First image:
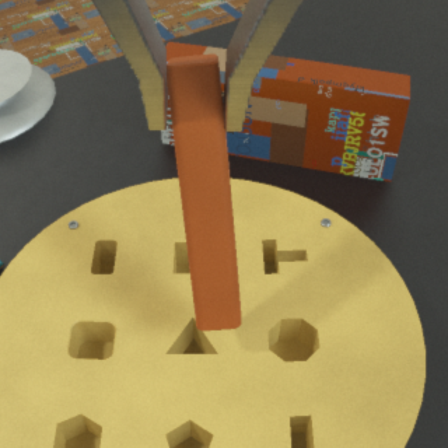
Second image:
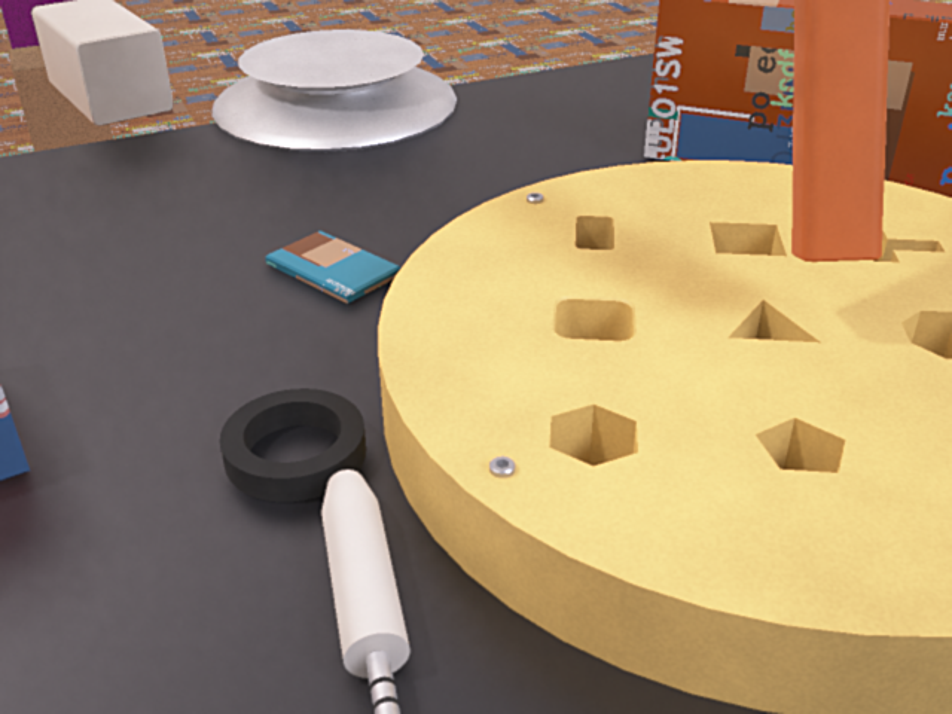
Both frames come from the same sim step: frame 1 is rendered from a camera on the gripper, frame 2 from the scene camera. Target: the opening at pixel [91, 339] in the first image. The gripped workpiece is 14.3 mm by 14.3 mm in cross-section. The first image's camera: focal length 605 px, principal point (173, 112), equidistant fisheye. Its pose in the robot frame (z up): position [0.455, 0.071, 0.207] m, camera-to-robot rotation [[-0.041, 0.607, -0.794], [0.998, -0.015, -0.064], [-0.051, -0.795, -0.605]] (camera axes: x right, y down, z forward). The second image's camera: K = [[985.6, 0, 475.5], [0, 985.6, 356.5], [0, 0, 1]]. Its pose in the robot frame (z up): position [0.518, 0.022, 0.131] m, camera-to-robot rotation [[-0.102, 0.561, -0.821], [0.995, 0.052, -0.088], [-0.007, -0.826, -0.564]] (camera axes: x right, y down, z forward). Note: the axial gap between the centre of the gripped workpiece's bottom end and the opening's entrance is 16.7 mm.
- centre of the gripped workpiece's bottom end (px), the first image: (219, 318)
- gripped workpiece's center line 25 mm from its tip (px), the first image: (212, 251)
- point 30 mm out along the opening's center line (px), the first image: (77, 290)
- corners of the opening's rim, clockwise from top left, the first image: (73, 320), (116, 321), (111, 359), (66, 357)
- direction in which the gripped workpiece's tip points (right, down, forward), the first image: [0.11, 0.96, 0.25]
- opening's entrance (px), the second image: (594, 317)
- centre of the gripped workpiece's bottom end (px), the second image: (835, 257)
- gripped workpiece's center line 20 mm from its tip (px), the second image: (837, 149)
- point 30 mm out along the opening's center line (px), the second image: (604, 181)
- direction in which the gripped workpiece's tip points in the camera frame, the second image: [0.05, 0.98, 0.20]
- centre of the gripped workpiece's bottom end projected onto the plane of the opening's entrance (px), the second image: (818, 331)
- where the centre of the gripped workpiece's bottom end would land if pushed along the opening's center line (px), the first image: (218, 344)

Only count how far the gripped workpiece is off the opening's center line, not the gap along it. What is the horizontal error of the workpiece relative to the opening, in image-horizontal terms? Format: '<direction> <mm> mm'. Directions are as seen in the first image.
right 43.4 mm

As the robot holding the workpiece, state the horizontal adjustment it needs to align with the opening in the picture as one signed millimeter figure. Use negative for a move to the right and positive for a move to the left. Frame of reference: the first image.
+43.4 mm

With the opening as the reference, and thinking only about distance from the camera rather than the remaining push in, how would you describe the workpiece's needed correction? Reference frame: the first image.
Further from the camera

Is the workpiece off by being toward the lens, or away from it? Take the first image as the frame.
Toward the lens, 9.4 mm.

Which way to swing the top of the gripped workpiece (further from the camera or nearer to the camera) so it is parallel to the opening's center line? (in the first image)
nearer

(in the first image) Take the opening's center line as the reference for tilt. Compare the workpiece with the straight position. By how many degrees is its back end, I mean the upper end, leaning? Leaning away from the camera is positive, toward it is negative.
+23°

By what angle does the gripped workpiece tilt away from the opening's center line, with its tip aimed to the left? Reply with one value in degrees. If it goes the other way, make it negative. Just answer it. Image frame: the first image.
-1

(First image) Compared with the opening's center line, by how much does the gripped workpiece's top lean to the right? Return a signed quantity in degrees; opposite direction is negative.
-1

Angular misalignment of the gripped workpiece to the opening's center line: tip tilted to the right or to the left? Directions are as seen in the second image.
right
